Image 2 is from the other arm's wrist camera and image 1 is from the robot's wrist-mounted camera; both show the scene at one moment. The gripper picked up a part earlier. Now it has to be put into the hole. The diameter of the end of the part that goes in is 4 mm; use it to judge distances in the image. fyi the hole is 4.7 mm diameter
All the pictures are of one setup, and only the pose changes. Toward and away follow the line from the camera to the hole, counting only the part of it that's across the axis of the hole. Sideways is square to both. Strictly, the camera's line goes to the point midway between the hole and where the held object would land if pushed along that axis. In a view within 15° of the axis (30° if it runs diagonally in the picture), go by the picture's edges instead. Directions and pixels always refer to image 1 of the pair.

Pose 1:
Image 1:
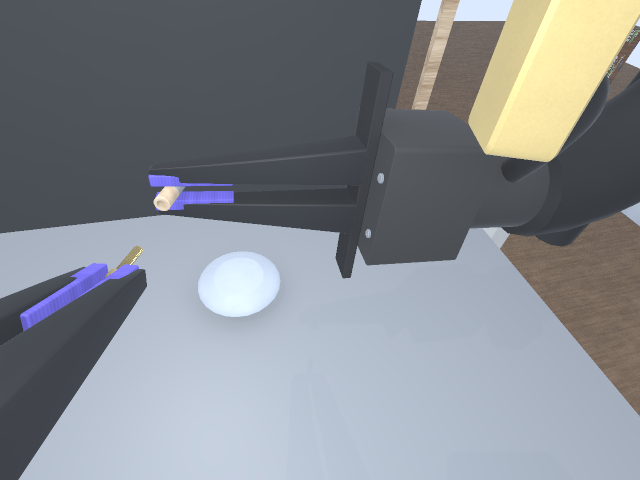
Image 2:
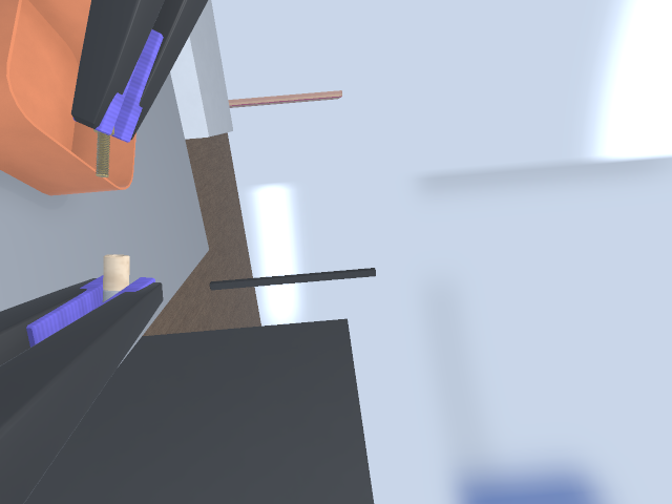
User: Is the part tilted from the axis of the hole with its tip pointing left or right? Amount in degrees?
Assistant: 2.7 degrees right
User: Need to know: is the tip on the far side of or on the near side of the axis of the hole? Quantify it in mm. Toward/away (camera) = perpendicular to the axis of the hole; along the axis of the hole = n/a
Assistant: 4.5 mm to the far side
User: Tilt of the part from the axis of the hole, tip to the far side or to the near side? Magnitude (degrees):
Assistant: 5.5 degrees to the near side
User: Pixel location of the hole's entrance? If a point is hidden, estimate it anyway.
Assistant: (161, 204)
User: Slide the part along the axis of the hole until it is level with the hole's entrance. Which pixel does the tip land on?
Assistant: (164, 214)
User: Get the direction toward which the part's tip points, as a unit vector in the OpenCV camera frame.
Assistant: [0.15, -0.63, 0.76]
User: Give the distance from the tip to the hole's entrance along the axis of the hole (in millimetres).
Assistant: 27.1

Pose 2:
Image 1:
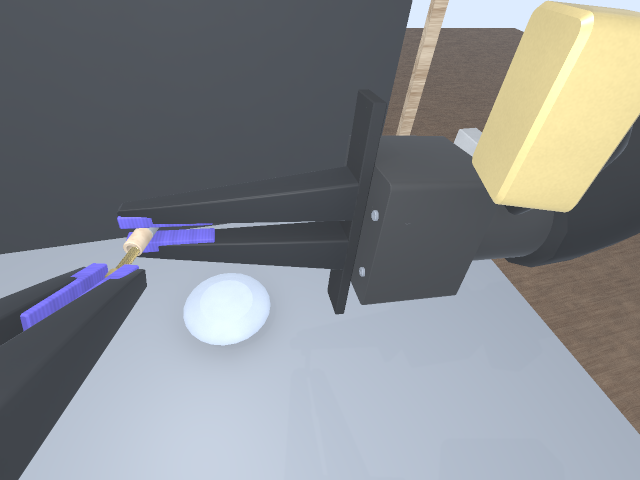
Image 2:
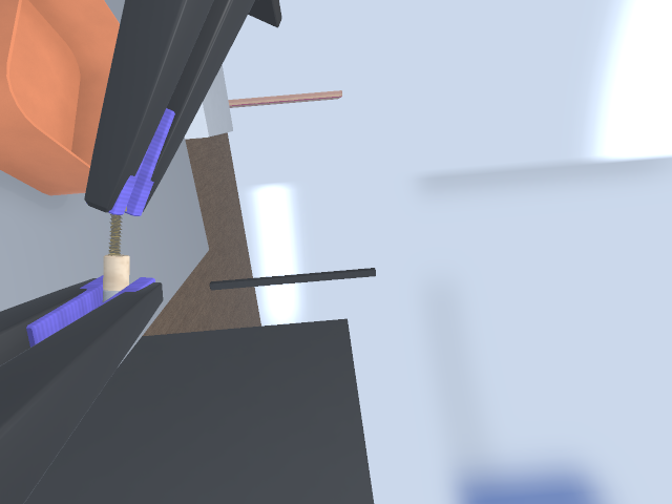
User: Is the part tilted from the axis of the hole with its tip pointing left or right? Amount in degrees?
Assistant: 1.3 degrees right
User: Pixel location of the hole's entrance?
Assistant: (132, 249)
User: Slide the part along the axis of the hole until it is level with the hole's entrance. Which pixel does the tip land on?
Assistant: (135, 249)
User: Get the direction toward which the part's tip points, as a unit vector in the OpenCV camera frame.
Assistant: [0.05, -0.60, 0.80]
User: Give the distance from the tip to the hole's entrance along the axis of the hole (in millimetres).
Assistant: 0.2
